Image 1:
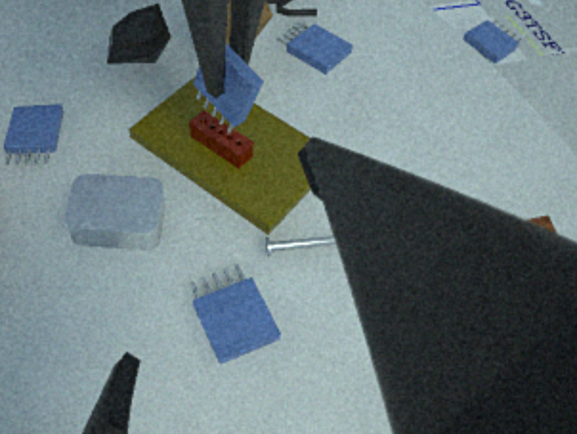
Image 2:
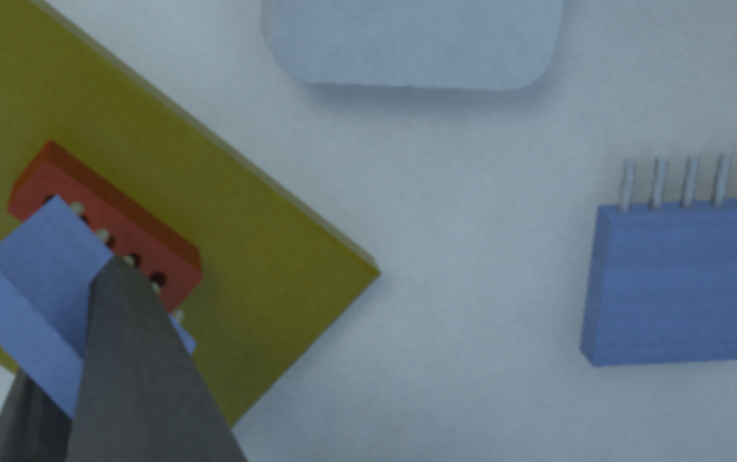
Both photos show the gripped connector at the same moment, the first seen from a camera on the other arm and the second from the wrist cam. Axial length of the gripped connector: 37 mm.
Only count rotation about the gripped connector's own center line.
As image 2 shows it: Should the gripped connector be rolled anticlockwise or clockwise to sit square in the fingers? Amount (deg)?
Anticlockwise, 7 deg

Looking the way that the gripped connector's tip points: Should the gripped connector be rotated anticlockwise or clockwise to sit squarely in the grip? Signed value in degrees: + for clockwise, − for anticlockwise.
-7

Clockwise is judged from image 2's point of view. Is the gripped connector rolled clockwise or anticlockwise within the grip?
Clockwise

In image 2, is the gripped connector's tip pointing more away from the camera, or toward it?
Away

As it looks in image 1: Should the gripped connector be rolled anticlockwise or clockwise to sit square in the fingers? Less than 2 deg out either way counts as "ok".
Anticlockwise
